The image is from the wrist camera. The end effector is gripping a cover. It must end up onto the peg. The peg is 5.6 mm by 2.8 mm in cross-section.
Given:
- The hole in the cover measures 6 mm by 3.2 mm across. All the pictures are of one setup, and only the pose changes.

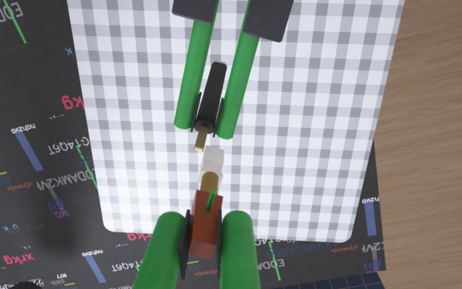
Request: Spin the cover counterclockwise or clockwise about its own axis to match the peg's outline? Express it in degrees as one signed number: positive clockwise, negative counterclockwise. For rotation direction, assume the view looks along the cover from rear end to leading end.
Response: -2
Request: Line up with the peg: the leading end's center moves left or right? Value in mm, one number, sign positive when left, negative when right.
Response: 8.7
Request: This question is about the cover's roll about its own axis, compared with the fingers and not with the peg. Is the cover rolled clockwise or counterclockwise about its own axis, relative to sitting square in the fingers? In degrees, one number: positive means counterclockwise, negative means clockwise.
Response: -17

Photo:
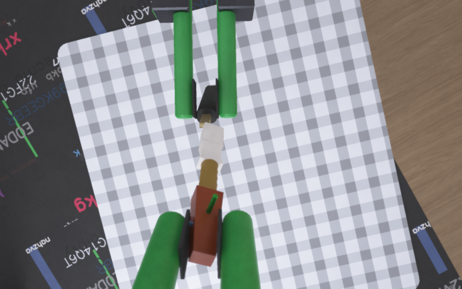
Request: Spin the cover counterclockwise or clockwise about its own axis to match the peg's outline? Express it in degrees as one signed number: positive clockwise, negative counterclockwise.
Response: -21
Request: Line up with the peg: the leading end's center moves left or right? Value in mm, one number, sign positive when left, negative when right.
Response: 4.9
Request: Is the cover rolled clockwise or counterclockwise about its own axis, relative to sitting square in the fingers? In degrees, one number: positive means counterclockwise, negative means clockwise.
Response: -21

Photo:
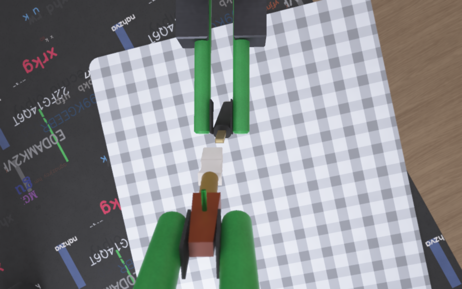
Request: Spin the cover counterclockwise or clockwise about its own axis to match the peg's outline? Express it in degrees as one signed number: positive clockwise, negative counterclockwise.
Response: 0
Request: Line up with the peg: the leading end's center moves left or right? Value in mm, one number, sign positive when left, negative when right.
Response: -1.5
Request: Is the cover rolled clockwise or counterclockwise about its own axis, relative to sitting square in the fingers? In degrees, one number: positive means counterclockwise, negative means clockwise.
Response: 0

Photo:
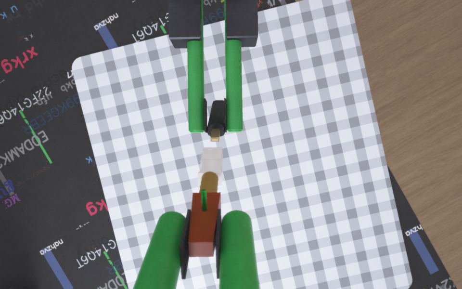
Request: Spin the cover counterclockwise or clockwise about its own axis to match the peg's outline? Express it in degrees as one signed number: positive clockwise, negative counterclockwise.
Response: 0
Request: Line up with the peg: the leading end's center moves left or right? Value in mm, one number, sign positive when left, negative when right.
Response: 0.0
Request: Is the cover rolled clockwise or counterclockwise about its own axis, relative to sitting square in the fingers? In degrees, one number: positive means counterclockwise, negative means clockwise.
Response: 0

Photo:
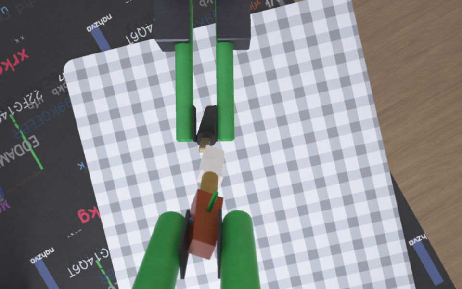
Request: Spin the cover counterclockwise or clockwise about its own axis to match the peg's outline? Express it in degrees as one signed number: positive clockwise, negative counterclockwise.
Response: -23
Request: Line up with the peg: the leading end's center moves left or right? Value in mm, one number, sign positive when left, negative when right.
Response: 5.9
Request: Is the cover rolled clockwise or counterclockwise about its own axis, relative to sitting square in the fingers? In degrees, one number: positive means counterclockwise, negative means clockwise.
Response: -23

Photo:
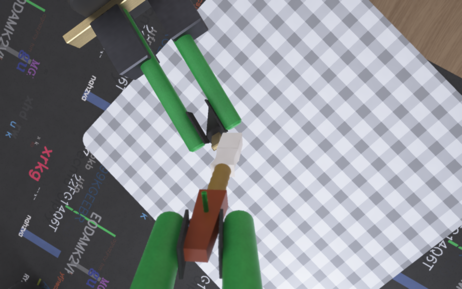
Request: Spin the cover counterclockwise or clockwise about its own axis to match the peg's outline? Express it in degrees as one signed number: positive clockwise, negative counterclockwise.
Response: -29
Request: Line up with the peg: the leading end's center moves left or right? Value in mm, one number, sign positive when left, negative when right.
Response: 9.4
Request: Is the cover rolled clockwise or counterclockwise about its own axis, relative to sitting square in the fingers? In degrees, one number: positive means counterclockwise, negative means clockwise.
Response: 3

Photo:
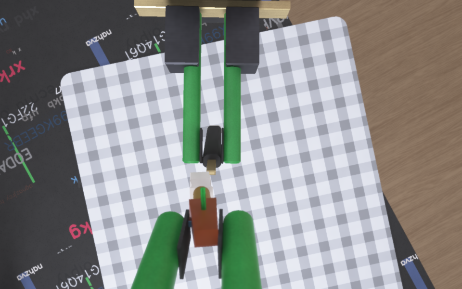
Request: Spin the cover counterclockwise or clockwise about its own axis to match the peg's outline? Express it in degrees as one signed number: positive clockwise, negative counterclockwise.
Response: 2
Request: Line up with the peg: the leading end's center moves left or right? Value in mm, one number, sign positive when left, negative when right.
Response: -6.1
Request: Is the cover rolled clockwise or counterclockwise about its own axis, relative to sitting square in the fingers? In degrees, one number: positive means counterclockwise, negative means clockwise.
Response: 1

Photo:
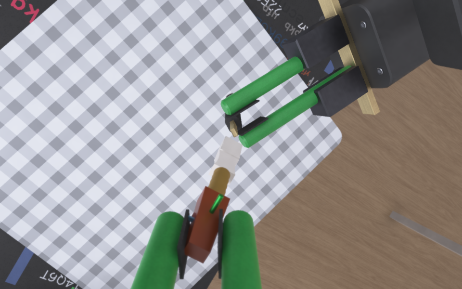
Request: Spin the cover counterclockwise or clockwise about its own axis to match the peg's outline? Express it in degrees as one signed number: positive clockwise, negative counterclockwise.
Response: 35
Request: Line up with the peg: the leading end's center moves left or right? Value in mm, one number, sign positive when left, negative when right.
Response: -1.9
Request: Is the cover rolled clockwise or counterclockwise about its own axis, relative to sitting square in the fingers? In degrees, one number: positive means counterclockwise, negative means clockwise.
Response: -28
